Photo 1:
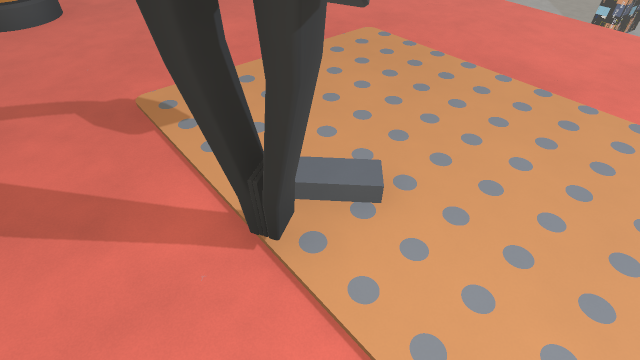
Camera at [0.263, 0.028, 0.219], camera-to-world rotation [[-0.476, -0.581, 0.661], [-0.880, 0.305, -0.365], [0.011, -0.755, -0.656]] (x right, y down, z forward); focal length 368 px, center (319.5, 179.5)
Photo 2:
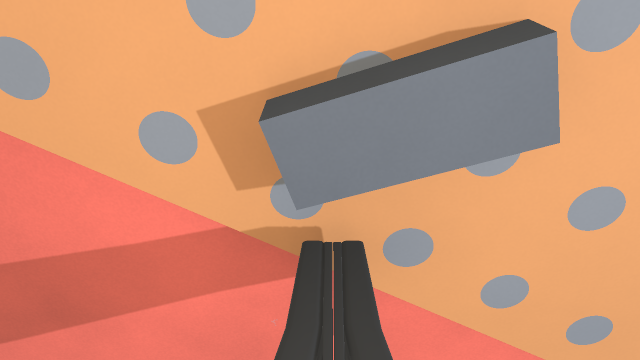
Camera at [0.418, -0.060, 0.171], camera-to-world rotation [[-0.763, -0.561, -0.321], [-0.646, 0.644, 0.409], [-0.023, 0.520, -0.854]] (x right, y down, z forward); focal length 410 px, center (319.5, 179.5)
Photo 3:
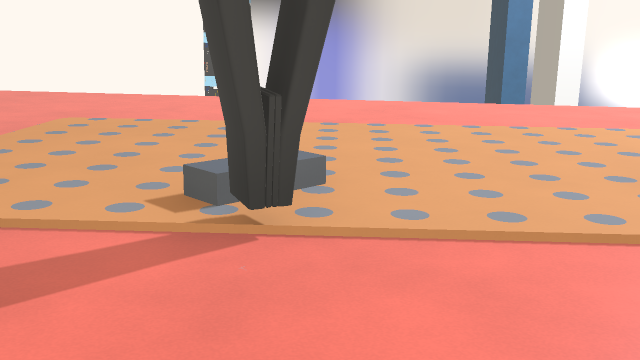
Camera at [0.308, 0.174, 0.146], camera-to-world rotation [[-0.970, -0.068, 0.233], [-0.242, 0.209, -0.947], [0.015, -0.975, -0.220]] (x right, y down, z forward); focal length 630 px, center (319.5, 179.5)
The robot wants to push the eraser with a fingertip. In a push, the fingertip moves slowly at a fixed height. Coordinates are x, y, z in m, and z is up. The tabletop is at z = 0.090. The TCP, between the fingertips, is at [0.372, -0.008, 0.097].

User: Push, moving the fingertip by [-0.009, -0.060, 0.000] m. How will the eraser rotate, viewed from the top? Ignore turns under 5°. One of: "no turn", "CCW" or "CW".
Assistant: CCW

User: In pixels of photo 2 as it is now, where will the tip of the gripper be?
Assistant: [578, 113]

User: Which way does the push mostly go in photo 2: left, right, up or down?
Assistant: right

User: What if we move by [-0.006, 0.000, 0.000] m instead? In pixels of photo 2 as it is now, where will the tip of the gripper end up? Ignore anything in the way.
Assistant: [351, 279]

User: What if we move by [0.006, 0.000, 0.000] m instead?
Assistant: [312, 254]
